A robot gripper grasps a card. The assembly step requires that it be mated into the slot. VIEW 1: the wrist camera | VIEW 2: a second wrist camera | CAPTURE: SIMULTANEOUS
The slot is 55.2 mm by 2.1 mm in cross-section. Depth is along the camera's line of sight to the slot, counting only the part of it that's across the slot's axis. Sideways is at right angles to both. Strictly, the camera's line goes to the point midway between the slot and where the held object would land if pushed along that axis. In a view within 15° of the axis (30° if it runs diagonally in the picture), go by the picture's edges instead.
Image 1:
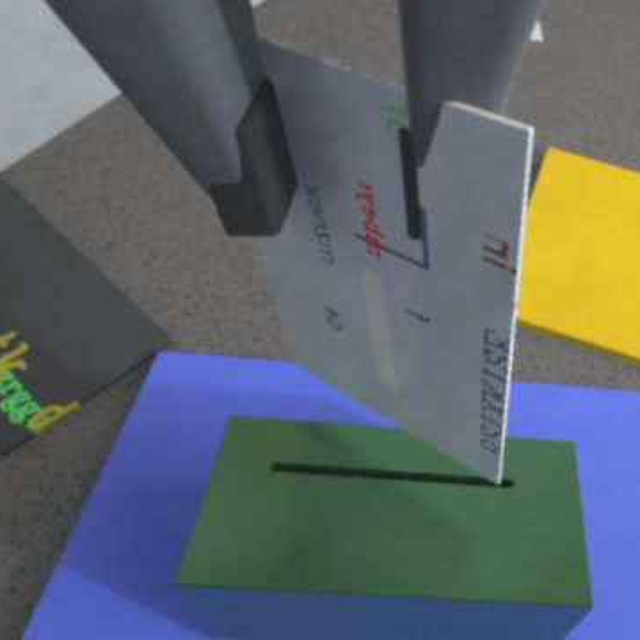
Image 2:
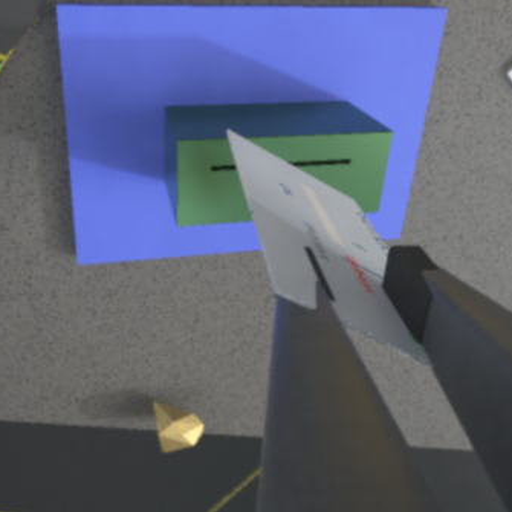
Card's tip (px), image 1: [391, 419]
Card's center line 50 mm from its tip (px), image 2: [335, 245]
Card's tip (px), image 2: [292, 166]
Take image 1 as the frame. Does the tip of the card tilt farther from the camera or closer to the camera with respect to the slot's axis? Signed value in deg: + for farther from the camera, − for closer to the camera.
-1
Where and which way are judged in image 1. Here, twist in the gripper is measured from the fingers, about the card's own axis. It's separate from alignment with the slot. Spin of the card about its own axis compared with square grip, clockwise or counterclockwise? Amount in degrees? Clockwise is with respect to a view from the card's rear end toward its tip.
Clockwise, 30 degrees
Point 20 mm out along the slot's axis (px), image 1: [398, 433]
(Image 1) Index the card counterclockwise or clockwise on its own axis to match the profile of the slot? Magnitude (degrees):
Counterclockwise, 30 degrees
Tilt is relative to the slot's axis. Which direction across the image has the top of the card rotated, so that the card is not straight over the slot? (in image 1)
Left
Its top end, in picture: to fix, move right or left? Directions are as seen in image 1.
right
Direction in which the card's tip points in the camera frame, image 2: [-0.07, -0.39, 0.92]
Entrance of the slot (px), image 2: [282, 164]
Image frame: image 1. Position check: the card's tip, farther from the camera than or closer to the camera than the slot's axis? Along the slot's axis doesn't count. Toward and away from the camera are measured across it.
Farther
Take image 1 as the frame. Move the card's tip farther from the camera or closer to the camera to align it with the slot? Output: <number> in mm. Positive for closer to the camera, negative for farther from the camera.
5.8
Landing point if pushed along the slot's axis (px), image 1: [388, 450]
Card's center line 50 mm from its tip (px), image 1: [365, 263]
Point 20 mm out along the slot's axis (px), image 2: [301, 188]
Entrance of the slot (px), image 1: [394, 475]
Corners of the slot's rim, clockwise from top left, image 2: [211, 165], [350, 158], [349, 163], [211, 171]
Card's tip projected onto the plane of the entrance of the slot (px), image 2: [278, 150]
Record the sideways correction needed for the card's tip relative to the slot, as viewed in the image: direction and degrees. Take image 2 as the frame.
Left, 5°
